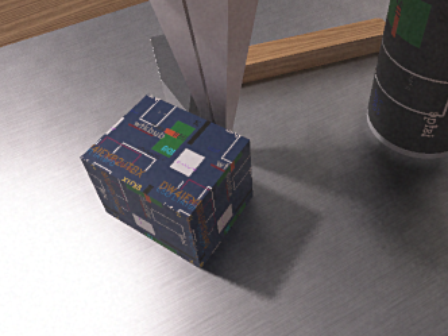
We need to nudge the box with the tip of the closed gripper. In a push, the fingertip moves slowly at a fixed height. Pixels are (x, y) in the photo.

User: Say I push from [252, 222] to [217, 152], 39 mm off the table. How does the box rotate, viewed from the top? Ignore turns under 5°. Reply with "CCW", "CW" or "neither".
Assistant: CCW
